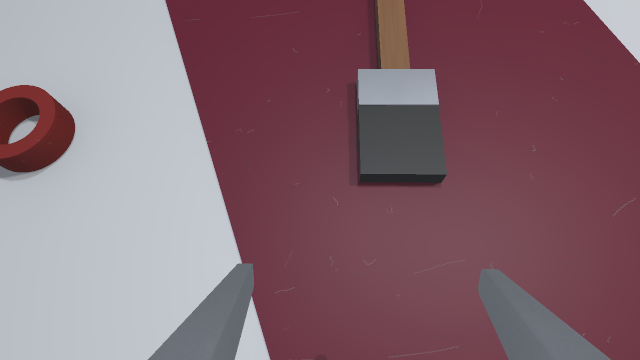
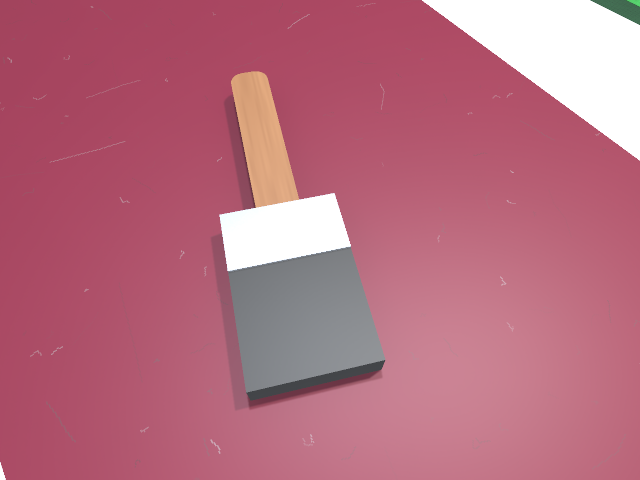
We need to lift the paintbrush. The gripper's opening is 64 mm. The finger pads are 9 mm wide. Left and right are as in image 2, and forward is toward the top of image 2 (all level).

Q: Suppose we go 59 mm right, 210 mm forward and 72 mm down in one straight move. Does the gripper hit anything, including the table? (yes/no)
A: no
